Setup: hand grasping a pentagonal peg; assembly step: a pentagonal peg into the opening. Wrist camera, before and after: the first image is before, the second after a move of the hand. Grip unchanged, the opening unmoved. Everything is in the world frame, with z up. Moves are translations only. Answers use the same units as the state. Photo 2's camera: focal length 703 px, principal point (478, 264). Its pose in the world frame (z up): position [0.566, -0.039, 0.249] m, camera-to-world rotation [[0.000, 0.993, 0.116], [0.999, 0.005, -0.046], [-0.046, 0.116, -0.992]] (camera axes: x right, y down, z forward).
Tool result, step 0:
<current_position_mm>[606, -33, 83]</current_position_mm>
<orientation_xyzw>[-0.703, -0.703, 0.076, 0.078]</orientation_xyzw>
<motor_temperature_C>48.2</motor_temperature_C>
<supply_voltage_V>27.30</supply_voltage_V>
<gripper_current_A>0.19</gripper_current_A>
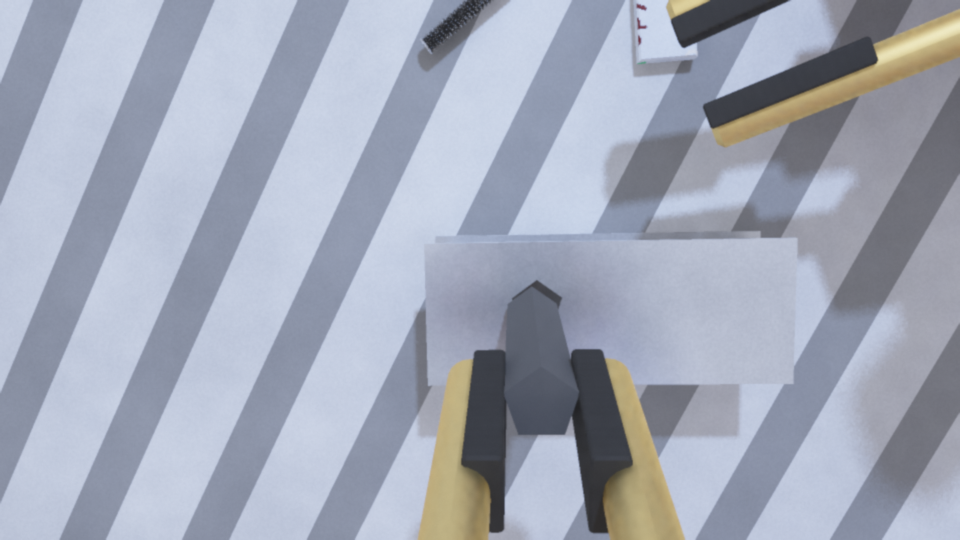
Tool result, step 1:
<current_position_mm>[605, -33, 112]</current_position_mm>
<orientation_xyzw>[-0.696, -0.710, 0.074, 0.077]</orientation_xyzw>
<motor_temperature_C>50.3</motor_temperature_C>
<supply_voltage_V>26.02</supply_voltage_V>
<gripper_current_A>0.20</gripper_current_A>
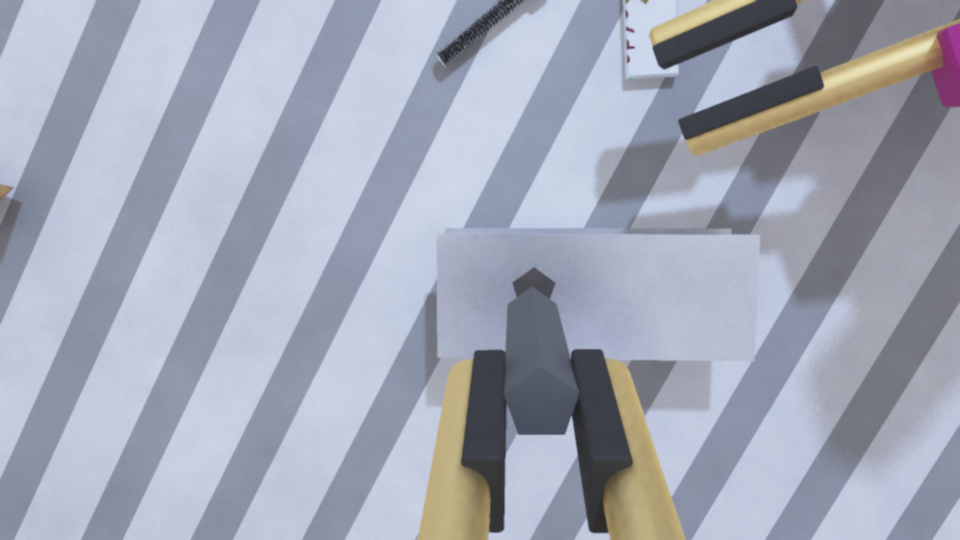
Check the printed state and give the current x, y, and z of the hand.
[605, -33, 112]

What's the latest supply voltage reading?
26.02 V

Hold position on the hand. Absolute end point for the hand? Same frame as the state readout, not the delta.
[605, -33, 112]

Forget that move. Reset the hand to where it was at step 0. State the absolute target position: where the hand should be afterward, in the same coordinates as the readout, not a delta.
[606, -33, 83]
